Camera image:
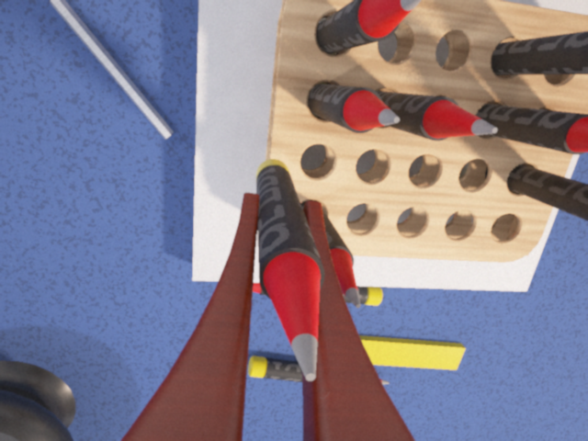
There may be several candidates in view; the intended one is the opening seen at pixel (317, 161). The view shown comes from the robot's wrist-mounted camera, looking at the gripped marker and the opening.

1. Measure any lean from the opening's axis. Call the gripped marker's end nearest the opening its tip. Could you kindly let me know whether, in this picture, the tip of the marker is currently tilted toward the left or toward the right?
The tip is tilted toward the right.
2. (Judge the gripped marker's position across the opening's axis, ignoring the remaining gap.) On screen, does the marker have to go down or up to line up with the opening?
Up
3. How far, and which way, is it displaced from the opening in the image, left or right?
20 mm left
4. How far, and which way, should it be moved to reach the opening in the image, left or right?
20 mm right
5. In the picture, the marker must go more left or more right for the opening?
More right
